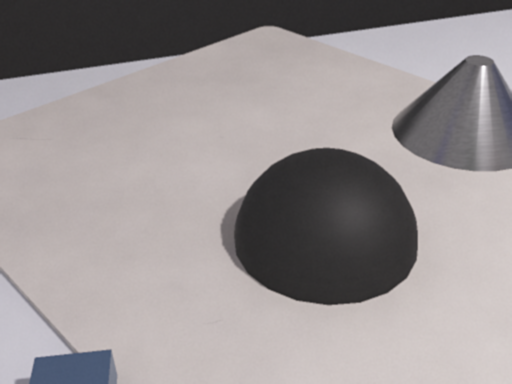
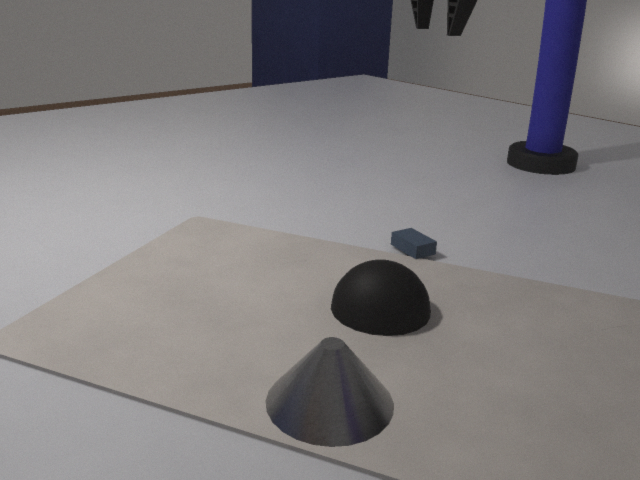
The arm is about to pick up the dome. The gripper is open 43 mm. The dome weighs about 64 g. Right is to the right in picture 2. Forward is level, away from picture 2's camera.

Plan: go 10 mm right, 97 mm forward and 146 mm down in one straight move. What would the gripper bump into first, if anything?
Nothing
